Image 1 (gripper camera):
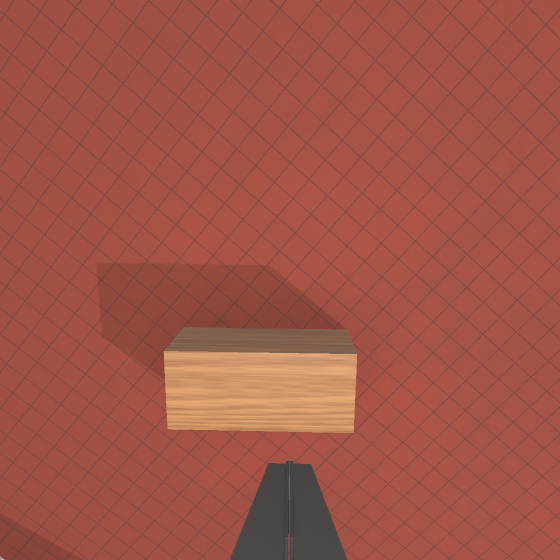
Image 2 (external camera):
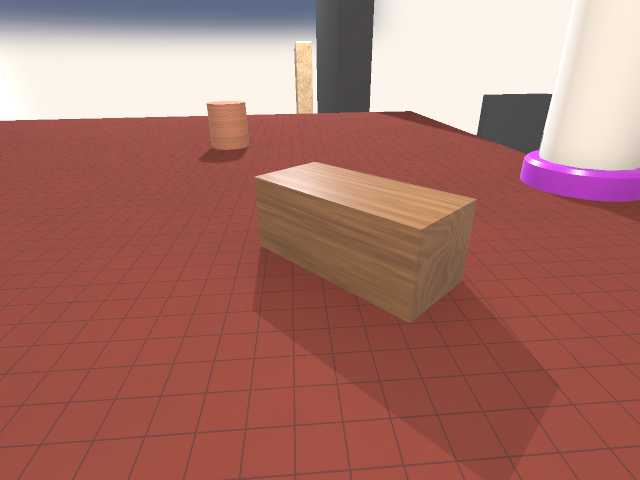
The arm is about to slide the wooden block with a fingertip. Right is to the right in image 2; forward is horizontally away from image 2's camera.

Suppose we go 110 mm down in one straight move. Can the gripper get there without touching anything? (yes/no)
no
